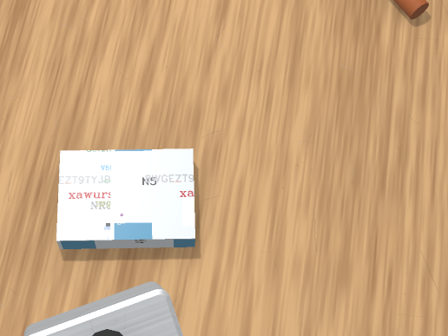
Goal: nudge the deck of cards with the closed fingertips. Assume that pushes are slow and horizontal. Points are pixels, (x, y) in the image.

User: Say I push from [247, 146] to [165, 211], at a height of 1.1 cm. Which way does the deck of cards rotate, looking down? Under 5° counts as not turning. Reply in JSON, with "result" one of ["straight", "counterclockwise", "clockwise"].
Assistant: {"result": "clockwise"}
